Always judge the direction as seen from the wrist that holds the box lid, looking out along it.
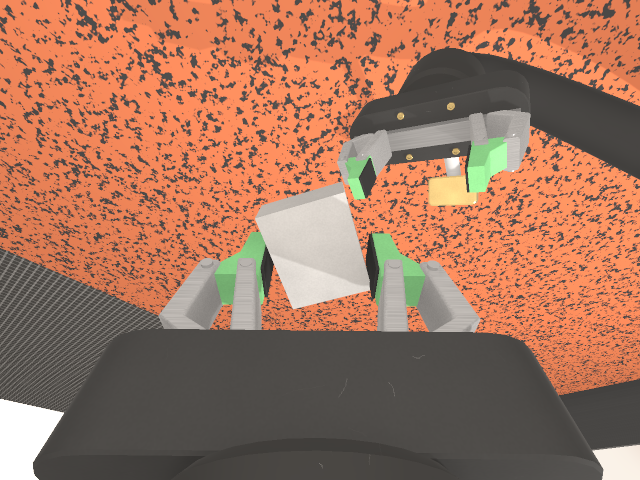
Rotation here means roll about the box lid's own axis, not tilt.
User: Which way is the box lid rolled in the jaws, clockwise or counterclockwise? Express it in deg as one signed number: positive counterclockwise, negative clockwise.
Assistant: +17.6

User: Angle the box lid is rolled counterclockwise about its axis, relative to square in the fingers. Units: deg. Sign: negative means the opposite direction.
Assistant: +17.6

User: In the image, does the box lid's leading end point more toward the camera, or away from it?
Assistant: away
